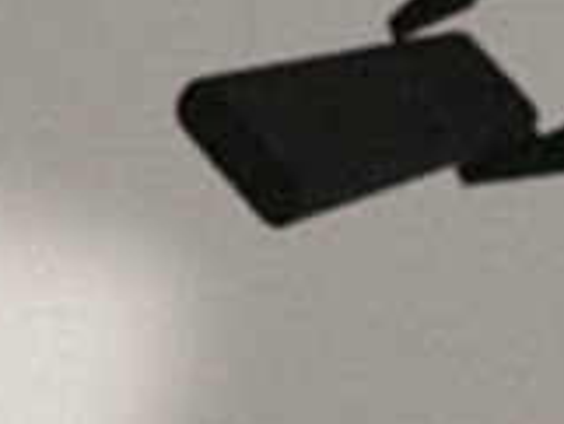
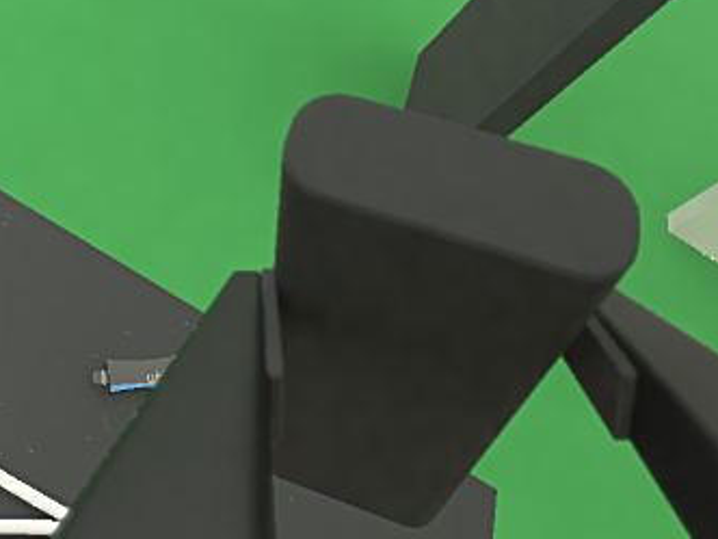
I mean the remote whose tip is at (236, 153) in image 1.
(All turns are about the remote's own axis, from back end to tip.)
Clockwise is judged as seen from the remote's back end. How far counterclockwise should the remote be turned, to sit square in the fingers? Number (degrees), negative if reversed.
19
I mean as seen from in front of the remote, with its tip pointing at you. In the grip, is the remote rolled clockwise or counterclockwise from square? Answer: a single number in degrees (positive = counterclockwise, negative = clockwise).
19
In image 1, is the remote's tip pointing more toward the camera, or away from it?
Toward
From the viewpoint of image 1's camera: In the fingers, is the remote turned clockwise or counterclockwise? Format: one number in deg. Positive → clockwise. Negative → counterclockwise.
-19
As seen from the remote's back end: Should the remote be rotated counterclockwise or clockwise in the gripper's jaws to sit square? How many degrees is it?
Counterclockwise, 19°
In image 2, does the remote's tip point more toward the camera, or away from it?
Away
